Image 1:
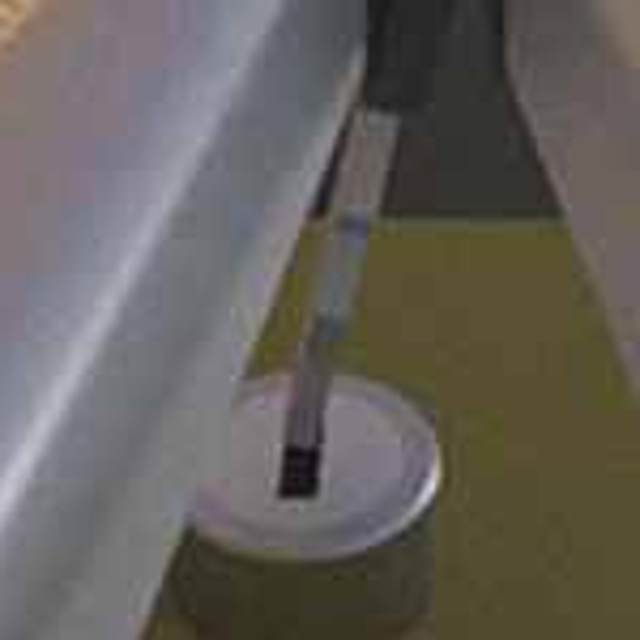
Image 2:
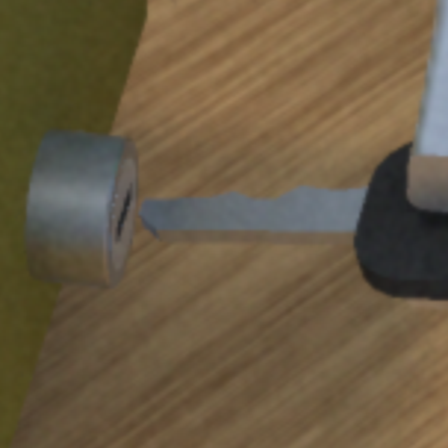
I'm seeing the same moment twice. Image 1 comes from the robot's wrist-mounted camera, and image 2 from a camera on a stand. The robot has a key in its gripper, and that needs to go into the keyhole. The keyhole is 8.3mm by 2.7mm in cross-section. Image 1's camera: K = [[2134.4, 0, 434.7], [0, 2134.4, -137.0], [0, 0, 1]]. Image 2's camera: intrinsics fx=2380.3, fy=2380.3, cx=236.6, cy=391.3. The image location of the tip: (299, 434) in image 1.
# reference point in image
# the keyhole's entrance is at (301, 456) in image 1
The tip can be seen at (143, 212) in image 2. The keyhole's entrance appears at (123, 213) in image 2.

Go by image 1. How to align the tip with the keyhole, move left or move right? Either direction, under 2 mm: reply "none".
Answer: none
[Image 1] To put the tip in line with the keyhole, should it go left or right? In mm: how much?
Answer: Right, 0.1 mm
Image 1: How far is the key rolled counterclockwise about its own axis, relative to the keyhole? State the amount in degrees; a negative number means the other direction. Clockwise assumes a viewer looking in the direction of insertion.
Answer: 1
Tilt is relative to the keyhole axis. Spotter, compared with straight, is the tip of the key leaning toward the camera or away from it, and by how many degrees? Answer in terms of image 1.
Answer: Toward the camera, 3°
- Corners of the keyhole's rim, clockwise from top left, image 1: (286, 415), (325, 415), (317, 499), (276, 499)
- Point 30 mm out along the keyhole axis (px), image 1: (288, 73)
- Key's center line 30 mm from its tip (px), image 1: (393, 41)
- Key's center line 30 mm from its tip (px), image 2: (380, 215)
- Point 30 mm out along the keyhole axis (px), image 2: (366, 243)
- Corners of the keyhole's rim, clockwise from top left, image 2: (130, 182), (131, 198), (116, 245), (115, 229)
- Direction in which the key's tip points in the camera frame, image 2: [-0.94, -0.03, 0.33]
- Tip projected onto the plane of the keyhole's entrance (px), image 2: (124, 210)
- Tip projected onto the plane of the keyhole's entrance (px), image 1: (300, 462)
